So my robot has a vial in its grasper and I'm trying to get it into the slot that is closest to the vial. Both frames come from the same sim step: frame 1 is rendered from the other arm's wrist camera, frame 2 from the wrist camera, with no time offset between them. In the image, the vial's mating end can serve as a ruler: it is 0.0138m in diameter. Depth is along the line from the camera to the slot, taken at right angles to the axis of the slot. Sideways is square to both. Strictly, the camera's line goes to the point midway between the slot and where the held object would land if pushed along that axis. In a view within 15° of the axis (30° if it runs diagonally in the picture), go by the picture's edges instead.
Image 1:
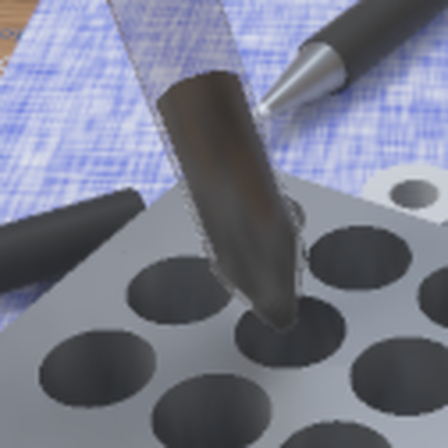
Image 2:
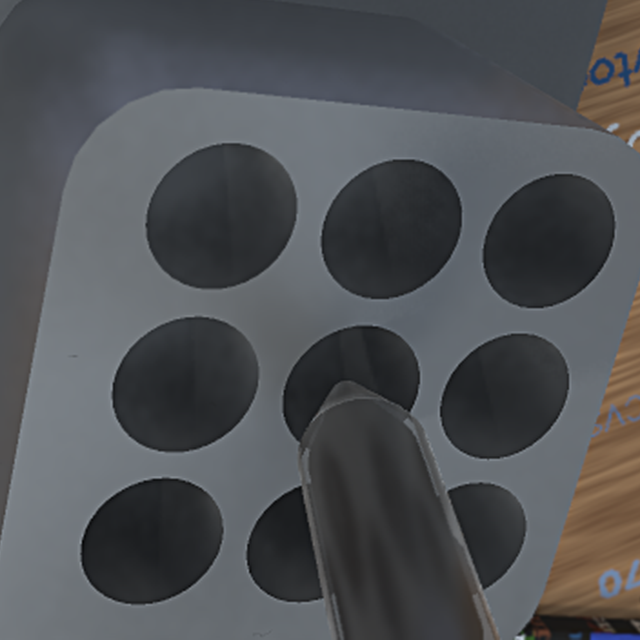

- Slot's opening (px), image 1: [290, 330]
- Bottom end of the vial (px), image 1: [284, 325]
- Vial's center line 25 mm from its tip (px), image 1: [233, 187]
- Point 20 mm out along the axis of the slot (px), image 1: [282, 225]
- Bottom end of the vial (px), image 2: [346, 394]
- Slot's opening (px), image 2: [352, 391]
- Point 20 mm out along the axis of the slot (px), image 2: [430, 492]
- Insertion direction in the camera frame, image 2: [-0.26, -0.31, 0.91]
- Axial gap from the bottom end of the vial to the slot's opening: 0.6 mm
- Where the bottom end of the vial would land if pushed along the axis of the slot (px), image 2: [344, 391]
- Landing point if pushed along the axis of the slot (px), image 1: [284, 328]
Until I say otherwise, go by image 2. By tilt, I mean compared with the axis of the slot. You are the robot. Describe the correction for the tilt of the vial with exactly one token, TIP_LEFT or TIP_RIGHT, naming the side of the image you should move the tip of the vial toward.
TIP_LEFT
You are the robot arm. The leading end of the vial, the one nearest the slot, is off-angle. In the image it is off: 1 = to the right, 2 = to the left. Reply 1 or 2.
1
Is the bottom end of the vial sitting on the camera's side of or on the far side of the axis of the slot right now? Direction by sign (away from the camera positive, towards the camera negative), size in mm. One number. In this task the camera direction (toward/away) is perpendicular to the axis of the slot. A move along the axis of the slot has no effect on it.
-0.7
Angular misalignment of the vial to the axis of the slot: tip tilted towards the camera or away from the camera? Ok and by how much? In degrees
9° away
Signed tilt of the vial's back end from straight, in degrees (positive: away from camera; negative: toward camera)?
-9°
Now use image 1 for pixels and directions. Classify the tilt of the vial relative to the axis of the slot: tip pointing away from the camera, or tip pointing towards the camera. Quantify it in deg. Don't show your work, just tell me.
6° towards
